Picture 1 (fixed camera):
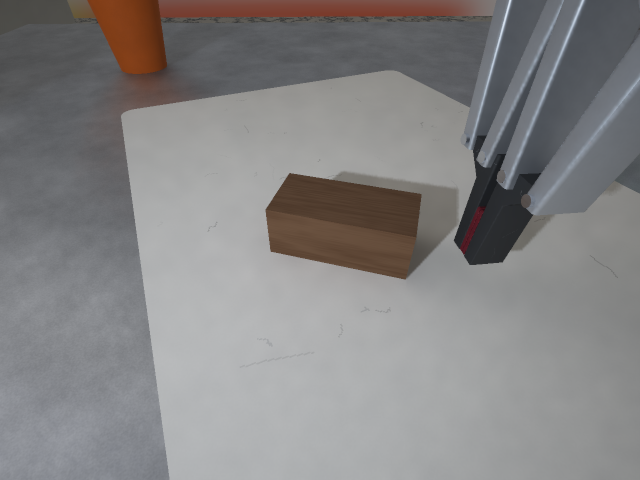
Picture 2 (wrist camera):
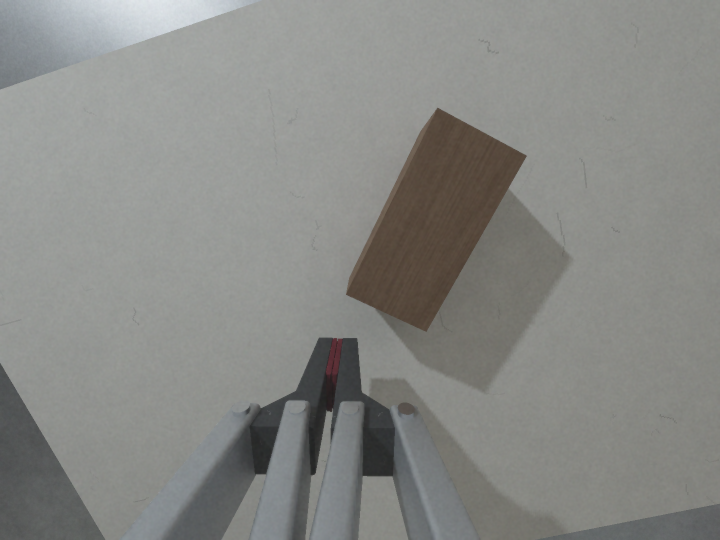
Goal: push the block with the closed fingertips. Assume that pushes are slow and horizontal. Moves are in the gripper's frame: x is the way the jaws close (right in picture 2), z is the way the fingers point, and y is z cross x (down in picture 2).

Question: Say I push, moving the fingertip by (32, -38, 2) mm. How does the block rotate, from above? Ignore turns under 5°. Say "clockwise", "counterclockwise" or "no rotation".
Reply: counterclockwise

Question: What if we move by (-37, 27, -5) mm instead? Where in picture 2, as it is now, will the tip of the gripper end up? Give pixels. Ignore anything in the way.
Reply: (253, 413)

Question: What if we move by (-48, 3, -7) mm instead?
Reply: (220, 369)

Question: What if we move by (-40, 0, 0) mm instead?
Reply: (245, 353)
